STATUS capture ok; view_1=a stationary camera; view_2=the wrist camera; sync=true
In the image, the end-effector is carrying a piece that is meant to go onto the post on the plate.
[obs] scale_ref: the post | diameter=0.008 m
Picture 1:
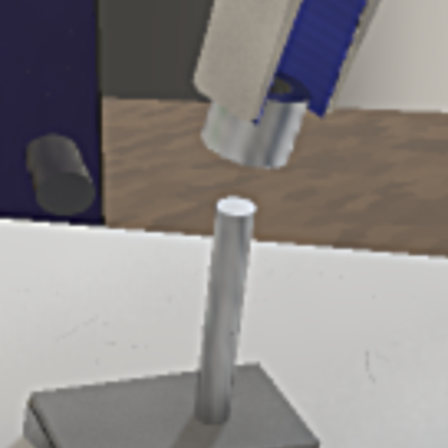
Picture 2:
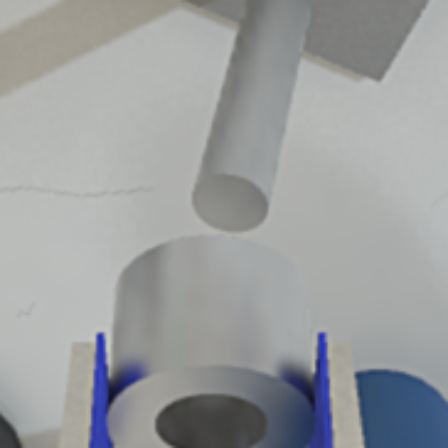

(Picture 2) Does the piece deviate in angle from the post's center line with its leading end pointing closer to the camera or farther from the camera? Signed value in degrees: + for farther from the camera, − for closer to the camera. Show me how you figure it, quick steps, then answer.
If it were straight, the piece would be seen about 46° from end-on
It's seen about 52° from end-on
Its back end leans 52 - 46 = 6° farther from the camera, so its leading end points closer to the camera
Answer: -6

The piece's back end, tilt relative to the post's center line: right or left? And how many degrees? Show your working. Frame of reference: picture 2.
Leading end at [211, 295]
10 mm back along its center line: [211, 382]
If it were straight, that would be at [192, 373]
The difference has a component of 20.6 px right
At about 11.01 px/mm, that's 20.6 / 11.01 = 1.9 mm
Its back end leans asin(1.9 / 10) = 11° that way, so its leading end points left
Answer: 11° right

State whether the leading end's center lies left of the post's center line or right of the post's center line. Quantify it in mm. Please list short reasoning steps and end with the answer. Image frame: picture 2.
Leading end at [211, 295], post at [229, 203]
Gap along the axis ≈ 13.4 mm
Pushed straight on, it lands at [233, 204]
Its miss has a component of 3.7 px right
Scale that way ≈ 9.71 px/mm
Offset = 3.7 / 9.71 = 0.4 mm
Answer: 0.4 mm right

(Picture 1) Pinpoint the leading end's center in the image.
[244, 147]

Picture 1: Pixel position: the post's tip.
[235, 206]

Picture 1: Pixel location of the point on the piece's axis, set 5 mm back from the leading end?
[251, 125]

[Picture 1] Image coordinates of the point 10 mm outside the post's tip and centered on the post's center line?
[241, 162]

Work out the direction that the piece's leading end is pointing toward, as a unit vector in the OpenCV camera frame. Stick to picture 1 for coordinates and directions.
[-0.22, 0.82, 0.52]

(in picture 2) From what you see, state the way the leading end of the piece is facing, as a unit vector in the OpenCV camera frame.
[0.00, -0.73, 0.68]

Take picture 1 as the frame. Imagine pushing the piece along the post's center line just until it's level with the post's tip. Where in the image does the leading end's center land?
[237, 206]

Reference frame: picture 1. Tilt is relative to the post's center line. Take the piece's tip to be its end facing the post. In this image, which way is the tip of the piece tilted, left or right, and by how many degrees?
Left, 12 degrees

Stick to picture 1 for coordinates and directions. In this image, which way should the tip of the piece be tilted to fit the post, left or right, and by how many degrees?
Right, 12 degrees
